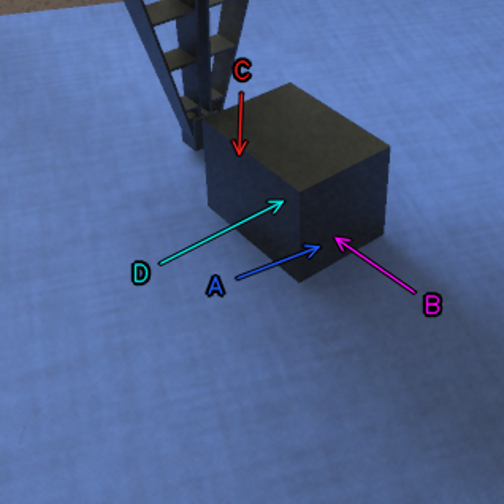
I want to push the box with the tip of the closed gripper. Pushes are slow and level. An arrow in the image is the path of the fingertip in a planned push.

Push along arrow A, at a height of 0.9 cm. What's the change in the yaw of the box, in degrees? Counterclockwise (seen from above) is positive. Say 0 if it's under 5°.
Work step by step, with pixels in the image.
The push goes from (237, 278) to (318, 247).
In the image, it goes mostly right.
The center of mass is at (294, 177). Projected to the push's height, it's at (294, 204).
The push's line passes below the center of mass.
Pushing right, below the center of mass, turns it counterclockwise.
Answer: 35
